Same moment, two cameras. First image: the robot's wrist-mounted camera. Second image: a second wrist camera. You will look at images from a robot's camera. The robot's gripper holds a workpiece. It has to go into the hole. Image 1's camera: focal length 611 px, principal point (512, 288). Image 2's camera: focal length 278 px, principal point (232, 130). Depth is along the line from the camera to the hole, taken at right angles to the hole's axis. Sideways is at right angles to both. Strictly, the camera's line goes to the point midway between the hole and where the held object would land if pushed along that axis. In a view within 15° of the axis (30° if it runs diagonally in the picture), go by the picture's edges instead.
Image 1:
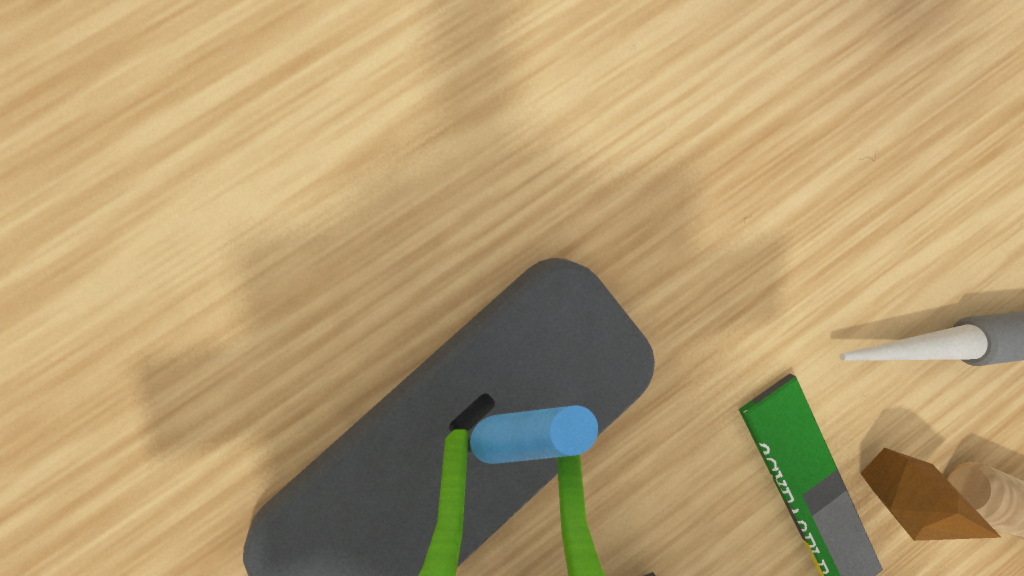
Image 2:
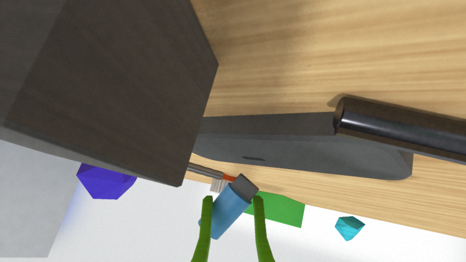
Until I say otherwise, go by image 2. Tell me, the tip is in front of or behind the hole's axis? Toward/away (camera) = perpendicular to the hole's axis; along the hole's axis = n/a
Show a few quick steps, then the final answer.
Image 2: tip at (249, 181), hole at (253, 158)
Image 1: tip at (477, 441), hole at (472, 415)
Let g be the gap along the axis, d the offset away from image 2's camera, and s the offset to the right in image 2
s ≈ 0.8 mm
In image 2 it looks 9.4 mm out along the axis: 0.98 g + 0.19 d = 9.4
In image 1 it looks 5.0 mm out along the axis: 0.41 g - 0.84 d - 0.35 s = 5.0
Solving: g = 9.9 mm, d = -1.5 mm
Final answer: in front
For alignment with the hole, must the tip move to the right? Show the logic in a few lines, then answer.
Tip at (249, 181), hole at (253, 158)
Gap along the axis ≈ 9.8 mm
Pushed straight in, it lands at (255, 158)
Its miss has a component of 1.9 px to the right
Scale that way ≈ 2.41 px/mm
Offset = 1.9 / 2.41 = 0.8 mm
Final answer: no
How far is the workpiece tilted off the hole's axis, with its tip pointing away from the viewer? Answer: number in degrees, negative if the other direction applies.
-24
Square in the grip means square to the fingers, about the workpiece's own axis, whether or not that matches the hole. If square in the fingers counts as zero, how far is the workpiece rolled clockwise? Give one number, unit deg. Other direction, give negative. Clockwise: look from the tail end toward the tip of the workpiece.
-15
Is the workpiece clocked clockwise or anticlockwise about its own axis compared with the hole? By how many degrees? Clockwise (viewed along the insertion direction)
clockwise, 38 deg
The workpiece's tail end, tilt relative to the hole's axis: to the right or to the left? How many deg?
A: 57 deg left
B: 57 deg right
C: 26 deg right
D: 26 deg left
D
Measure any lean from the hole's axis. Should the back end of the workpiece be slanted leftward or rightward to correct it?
It should be slanted rightward.
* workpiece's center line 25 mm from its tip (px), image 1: (563, 431)
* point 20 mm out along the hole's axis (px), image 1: (492, 456)
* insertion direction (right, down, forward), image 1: [-0.25, -0.17, 0.95]
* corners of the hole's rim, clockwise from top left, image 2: (240, 156), (261, 158), (267, 161), (245, 159)
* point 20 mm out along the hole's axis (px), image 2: (241, 206)
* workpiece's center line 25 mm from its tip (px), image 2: (212, 225)
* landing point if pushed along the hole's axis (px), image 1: (468, 422)
